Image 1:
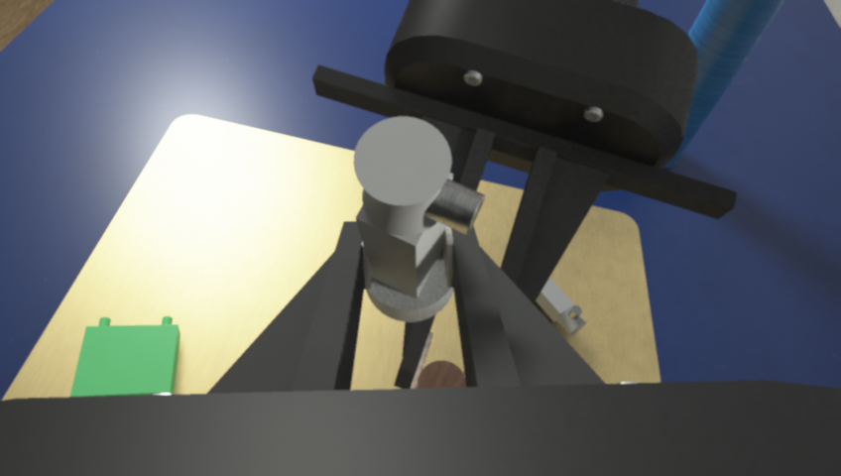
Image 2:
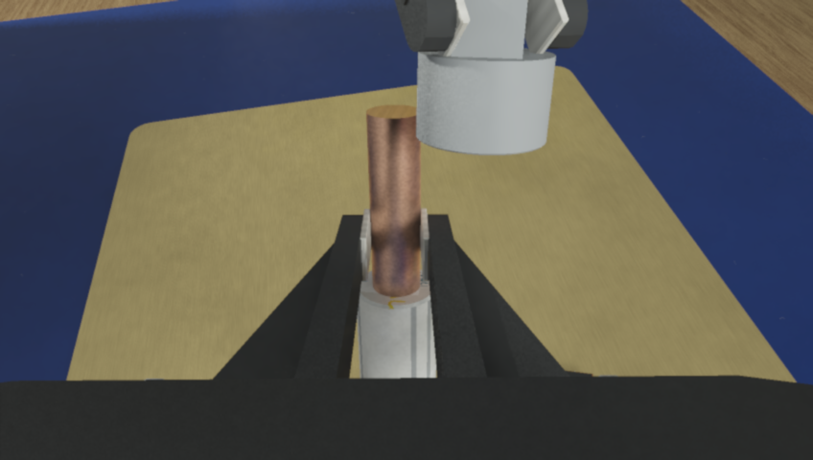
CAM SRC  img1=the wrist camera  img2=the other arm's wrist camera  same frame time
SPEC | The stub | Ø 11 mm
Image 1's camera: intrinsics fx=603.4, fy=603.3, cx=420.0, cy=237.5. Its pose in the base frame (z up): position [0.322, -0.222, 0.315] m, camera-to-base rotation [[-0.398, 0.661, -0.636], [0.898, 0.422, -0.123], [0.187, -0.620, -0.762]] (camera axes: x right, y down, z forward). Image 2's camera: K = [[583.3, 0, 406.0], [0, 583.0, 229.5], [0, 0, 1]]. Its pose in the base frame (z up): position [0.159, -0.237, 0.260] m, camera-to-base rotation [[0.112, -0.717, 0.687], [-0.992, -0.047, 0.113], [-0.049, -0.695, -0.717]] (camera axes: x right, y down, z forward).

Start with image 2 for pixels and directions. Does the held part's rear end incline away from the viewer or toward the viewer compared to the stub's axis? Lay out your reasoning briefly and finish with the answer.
If it were straight, the held part would be seen about 73° from end-on
It's seen about 76° from end-on
Its rear end leans 76 - 73 = 3° away from the viewer, so its leading end points toward the viewer
So: away
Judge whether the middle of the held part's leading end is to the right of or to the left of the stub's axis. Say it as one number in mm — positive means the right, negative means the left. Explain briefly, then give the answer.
Leading end at (480, 138), stub at (393, 111)
Gap along the axis ≈ 0.7 mm
Pushed straight on, it lands at (480, 142)
Its miss has a component of 86.2 px to the right
Scale that way ≈ 5.45 px/mm
Offset = 86.2 / 5.45 = 15.8 mm
So: +15.8
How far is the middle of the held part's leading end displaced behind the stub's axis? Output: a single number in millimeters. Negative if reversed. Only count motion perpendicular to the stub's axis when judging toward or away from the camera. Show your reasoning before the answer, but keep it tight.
Leading end at (480, 138), stub at (393, 111)
Gap along the axis ≈ 0.7 mm
Pushed straight on, it lands at (480, 142)
Its miss has a component of 30.1 px toward the viewer
Scale that way ≈ 1.48 px/mm
Offset = 30.1 / 1.48 = 20.3 mm
So: -20.3
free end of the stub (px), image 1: (441, 385)
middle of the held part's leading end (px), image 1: (410, 277)
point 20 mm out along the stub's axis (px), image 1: (449, 372)
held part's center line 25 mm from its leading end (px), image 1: (407, 244)
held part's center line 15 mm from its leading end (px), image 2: (486, 44)
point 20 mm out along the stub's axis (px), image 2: (391, 4)
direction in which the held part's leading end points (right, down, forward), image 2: [-0.02, 0.92, 0.39]
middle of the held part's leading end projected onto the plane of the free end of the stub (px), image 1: (410, 277)
